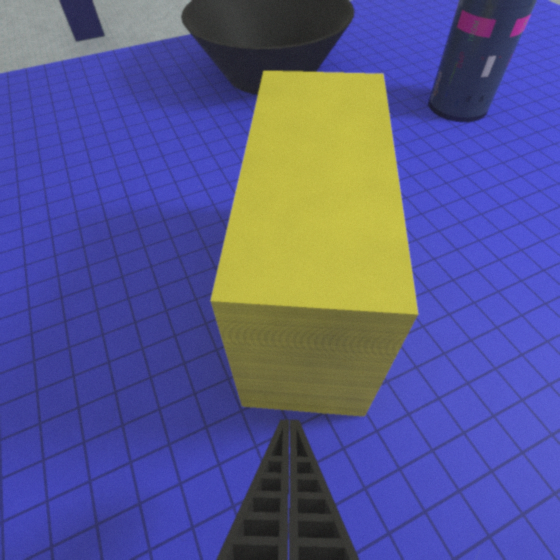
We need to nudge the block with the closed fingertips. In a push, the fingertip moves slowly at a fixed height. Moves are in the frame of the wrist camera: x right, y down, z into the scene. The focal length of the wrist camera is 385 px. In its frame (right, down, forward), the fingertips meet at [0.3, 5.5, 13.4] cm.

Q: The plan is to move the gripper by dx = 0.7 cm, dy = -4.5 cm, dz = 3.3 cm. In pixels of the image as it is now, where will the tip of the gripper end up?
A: [304, 304]

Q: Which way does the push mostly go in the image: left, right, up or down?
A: up

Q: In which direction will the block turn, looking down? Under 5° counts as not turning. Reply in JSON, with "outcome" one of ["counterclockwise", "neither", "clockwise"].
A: {"outcome": "neither"}

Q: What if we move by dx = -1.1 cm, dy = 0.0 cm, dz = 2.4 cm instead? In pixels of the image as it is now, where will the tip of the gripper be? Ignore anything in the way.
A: [261, 414]

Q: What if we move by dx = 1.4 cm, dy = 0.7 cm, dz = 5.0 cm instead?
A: [316, 410]

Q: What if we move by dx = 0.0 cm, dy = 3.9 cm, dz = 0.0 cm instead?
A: [290, 549]

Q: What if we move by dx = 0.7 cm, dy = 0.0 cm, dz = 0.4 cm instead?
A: [308, 435]

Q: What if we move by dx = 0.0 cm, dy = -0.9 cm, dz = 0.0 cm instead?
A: [288, 414]

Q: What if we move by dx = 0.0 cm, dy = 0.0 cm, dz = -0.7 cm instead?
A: [289, 447]

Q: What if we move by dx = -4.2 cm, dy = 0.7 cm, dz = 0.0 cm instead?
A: [169, 460]
